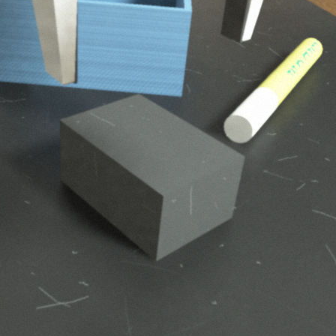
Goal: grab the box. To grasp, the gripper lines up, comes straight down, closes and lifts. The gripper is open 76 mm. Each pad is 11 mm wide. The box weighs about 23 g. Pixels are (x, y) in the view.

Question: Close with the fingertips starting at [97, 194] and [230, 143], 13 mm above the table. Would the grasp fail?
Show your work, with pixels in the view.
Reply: Way in: clear.
The fingers overlap it by 18 mm from their tips.
Width at the pads: 44 mm
Once gripped, the pads press on it head-on.
Weight: about 23 g
Center of mass: [146, 169], 1 mm horizontally from the middle of where it's gripped
The pads can hold that.
Answer: No
